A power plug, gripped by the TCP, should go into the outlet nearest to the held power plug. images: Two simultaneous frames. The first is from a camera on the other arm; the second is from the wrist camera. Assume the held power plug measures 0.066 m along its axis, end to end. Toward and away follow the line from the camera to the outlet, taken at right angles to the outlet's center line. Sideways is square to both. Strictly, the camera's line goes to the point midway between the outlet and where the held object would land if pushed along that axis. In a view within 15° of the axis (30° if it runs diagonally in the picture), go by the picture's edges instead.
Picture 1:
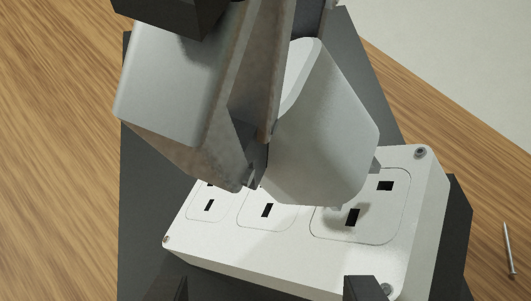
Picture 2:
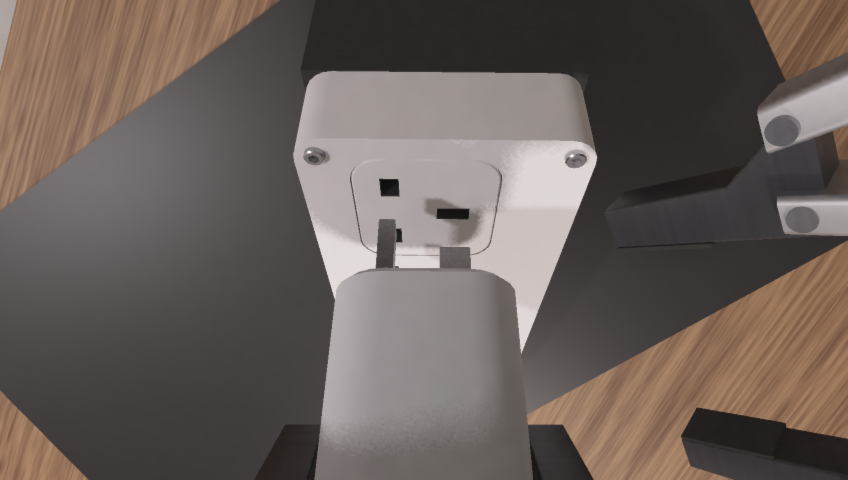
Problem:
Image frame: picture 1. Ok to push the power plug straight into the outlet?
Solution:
Yes. It's lined up and straight, so push it straight in.
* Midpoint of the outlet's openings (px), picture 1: (357, 202)
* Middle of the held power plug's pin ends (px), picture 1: (345, 188)
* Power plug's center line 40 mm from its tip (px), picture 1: (295, 130)
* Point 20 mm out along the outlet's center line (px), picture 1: (336, 177)
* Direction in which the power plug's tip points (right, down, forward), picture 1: [0.59, 0.61, 0.54]
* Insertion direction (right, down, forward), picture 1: [0.58, 0.61, 0.54]
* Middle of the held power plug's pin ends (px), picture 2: (426, 249)
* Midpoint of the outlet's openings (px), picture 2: (425, 213)
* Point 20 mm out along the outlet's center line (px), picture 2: (424, 276)
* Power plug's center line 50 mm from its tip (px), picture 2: (424, 447)
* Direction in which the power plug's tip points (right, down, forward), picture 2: [0.01, -0.83, 0.56]
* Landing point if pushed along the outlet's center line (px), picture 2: (426, 213)
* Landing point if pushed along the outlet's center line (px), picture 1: (357, 203)
